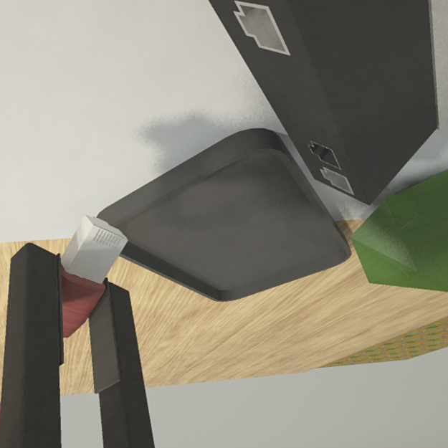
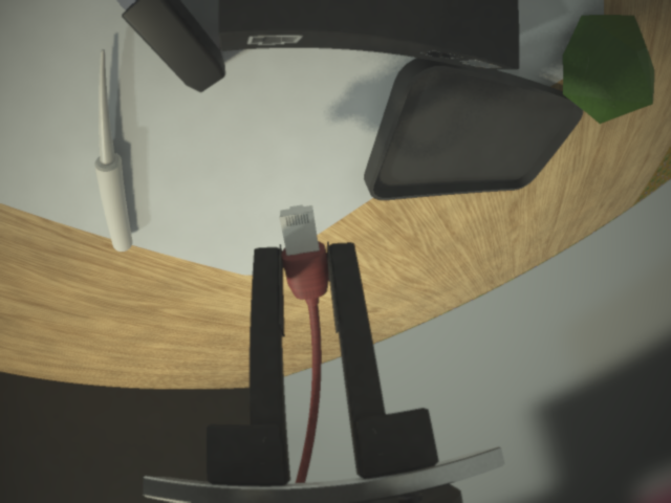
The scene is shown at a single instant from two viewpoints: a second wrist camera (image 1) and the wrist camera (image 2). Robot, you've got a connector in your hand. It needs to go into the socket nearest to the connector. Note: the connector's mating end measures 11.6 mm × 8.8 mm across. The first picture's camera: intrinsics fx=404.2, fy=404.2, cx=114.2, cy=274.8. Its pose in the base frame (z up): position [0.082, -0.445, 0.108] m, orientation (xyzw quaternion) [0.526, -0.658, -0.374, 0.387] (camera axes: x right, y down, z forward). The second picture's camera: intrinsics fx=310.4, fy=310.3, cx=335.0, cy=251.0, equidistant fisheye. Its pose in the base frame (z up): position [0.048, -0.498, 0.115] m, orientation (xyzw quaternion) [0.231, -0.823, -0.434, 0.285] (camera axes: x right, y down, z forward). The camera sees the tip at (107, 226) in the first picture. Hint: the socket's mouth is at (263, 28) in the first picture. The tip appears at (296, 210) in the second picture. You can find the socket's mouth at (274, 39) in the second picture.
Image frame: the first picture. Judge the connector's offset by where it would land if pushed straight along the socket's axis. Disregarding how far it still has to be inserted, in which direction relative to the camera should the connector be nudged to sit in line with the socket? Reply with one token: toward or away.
toward
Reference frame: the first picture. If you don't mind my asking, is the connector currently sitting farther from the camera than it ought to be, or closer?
farther
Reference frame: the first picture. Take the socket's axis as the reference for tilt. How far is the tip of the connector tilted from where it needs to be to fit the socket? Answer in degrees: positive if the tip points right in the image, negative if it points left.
-5.0°
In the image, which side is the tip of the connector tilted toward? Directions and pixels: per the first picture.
Left
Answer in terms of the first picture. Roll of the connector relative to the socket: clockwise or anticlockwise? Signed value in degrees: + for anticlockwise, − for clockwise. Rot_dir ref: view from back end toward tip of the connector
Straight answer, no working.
12.0
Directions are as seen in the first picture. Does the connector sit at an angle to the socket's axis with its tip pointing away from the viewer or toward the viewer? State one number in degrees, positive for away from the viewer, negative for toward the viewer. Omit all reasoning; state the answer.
-3.7
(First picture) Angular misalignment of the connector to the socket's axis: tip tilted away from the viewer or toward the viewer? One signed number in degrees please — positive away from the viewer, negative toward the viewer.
-3.7
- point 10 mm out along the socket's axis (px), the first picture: (232, 71)
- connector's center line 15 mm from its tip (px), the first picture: (80, 272)
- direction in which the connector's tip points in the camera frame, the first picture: [0.50, -0.82, -0.28]
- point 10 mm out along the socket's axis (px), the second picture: (274, 73)
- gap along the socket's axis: 55 mm
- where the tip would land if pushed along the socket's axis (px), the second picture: (290, 46)
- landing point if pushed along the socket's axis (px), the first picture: (239, 40)
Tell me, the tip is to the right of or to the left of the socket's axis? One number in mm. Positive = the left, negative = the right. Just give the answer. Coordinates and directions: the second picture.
-5
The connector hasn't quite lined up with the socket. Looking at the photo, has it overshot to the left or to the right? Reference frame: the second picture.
It has overshot to the right.
